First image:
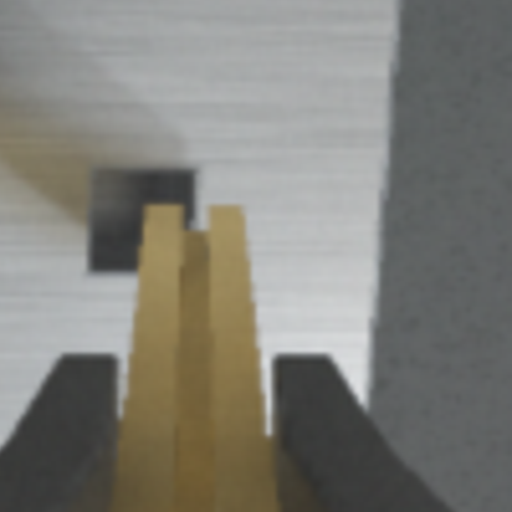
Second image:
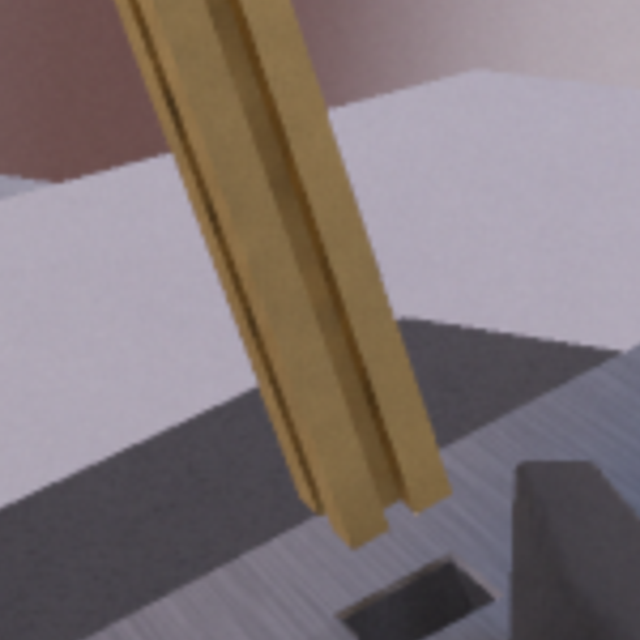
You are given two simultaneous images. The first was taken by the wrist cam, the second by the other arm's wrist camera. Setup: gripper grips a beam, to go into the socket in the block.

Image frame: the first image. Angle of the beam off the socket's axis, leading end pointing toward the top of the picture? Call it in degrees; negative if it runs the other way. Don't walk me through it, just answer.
0
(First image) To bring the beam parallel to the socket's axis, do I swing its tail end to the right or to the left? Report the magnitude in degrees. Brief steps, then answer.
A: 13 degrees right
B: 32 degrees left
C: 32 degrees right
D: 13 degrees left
Leading end at [195, 252]
50 mm back along its center line: [195, 383]
If it were straight, that would be at [330, 375]
The difference has a component of 131.6 px to the left
At about 11.92 px/mm, that's 131.6 / 11.92 = 11.0 mm
Its tail end leans asin(11.0 / 50) = 13° that way, so its leading end points to the right
Answer: A
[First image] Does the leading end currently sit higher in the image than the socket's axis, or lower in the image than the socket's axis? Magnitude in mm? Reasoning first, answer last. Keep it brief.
Leading end at [195, 252], socket at [143, 223]
Gap along the axis ≈ 9.2 mm
Pushed straight in, it lands at [176, 235]
Its miss has a component of 13.5 px toward the bottom of the picture
Scale that way ≈ 9.1 px/mm
Offset = 13.5 / 9.1 = 1.5 mm
Answer: lower, 1.5 mm
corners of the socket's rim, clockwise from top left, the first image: [94, 170], [197, 172], [191, 274], [90, 273]
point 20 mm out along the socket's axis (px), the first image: [183, 261]
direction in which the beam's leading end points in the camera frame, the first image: [0.00, -0.31, 0.95]
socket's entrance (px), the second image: [416, 605]
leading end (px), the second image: [375, 496]
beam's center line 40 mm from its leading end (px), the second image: [236, 101]
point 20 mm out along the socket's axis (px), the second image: [329, 407]
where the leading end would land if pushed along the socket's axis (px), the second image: [414, 584]
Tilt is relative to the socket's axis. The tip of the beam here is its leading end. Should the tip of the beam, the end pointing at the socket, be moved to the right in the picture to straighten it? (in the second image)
Yes
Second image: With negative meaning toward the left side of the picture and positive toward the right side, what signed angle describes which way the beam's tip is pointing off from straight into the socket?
-3°
